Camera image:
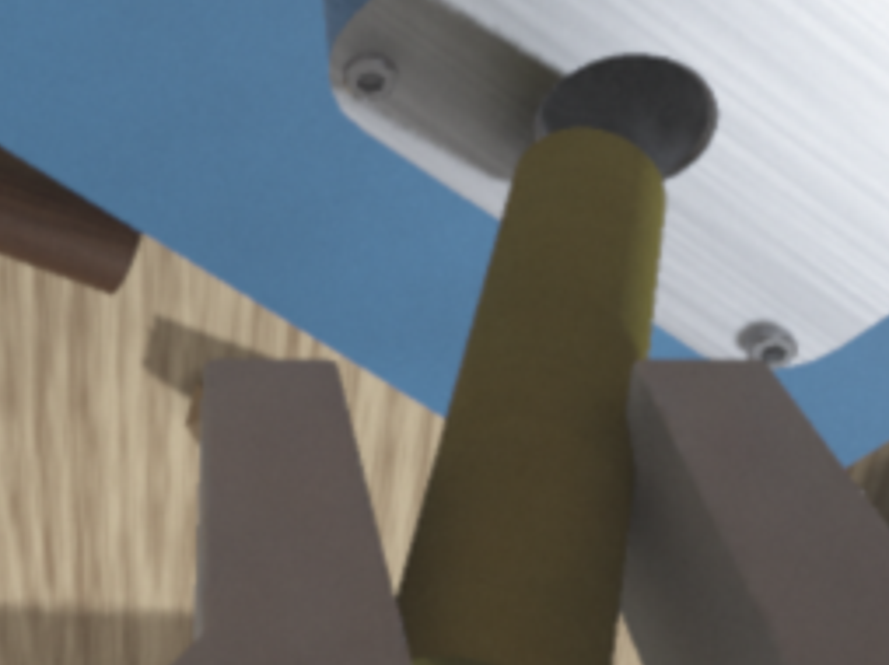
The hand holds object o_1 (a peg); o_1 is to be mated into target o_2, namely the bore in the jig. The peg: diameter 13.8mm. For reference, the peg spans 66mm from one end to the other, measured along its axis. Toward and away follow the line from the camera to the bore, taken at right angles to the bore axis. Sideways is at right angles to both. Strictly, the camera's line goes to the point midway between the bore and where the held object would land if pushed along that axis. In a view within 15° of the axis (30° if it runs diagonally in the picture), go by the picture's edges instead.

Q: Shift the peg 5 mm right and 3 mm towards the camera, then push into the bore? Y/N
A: No. Swing the peg's back end 12.2° right and 15.4° away from the camera, pivoting on its leading end. Then make that move, and push it straight in.

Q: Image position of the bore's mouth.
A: (625, 123)

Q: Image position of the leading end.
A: (588, 194)

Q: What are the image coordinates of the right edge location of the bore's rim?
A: (709, 104)

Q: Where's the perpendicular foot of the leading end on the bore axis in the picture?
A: (637, 160)

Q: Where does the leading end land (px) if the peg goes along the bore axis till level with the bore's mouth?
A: (578, 157)
